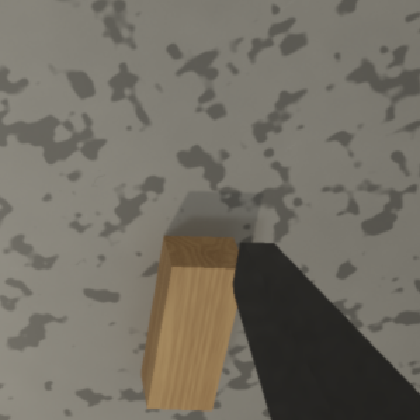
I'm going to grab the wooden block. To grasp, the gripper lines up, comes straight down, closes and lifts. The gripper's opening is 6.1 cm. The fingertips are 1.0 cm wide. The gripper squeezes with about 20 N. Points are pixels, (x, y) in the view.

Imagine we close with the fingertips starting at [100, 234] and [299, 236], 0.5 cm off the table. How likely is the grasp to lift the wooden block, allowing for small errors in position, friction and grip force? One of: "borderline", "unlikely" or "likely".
borderline
